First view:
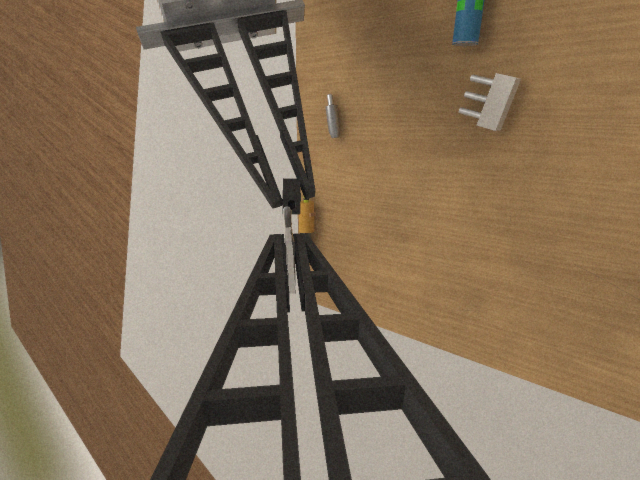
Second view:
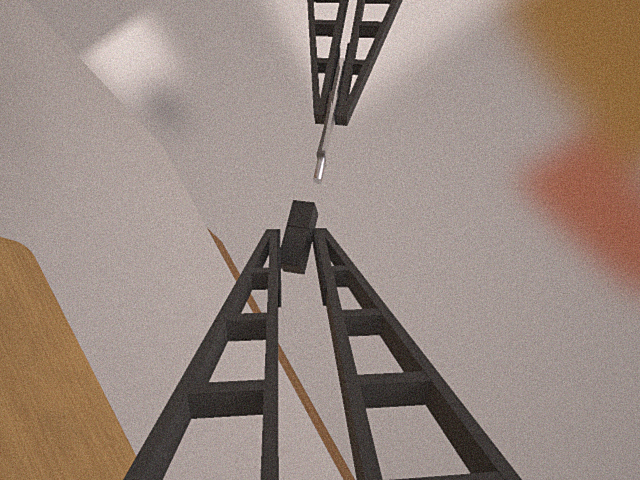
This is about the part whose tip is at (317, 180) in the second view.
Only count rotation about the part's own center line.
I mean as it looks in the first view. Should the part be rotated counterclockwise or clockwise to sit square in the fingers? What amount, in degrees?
0°
